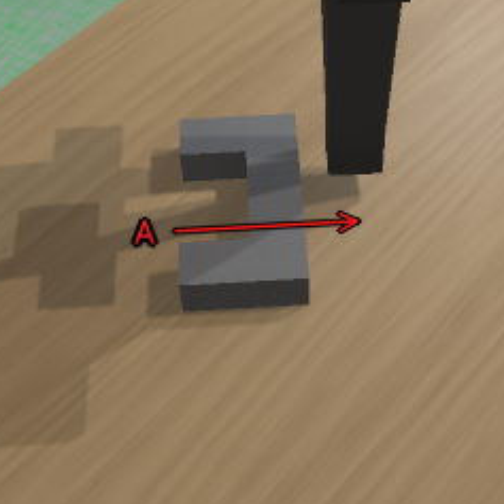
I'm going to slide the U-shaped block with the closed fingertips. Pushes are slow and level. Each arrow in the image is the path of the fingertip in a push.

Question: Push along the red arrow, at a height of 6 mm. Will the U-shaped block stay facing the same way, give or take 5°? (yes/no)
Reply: no

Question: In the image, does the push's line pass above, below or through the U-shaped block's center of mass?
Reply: Below it

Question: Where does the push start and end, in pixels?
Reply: From (175, 231) to (356, 221)
